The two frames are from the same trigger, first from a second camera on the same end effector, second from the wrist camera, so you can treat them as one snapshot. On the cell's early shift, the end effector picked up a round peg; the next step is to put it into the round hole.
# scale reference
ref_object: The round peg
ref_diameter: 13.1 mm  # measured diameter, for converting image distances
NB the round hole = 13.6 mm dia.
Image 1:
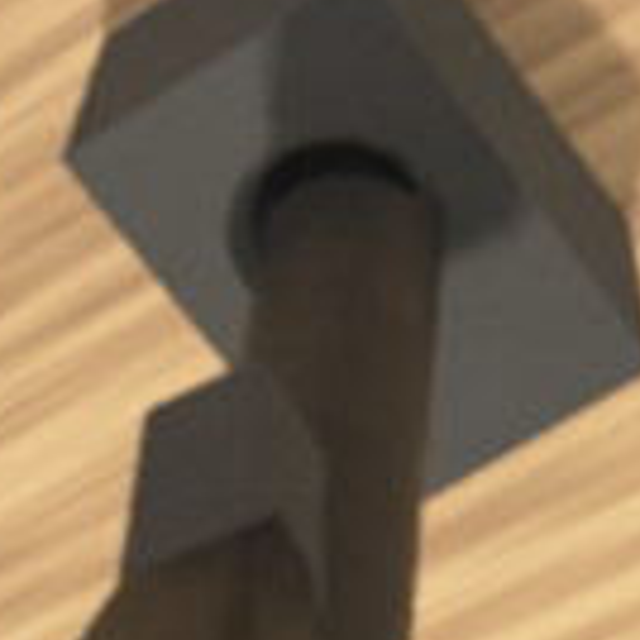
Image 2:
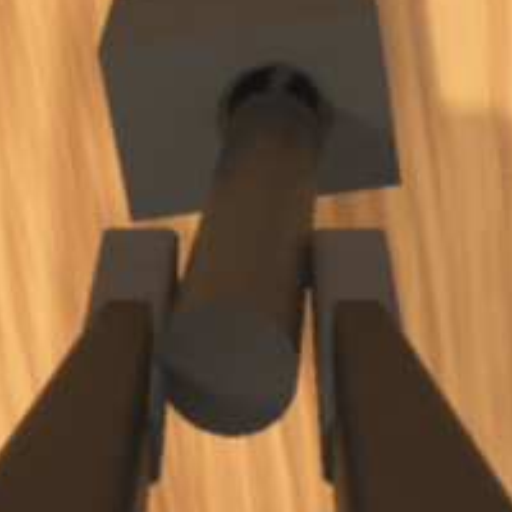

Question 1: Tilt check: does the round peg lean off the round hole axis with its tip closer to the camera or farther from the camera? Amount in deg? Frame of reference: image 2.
8° farther
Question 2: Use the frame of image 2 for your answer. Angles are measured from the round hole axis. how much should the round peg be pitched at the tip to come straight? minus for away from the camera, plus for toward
+8°
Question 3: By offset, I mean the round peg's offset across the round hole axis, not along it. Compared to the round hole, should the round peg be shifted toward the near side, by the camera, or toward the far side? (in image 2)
Toward the near side, 1.4 mm.
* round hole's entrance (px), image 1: (336, 232)
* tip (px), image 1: (352, 247)
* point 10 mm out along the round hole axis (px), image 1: (331, 308)
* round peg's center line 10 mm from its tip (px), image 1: (339, 345)
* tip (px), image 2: (274, 136)
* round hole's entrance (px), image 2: (274, 116)
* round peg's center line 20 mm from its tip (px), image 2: (260, 209)
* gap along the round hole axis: 3.0 mm
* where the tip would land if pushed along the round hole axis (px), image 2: (274, 125)
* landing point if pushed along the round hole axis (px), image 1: (354, 226)
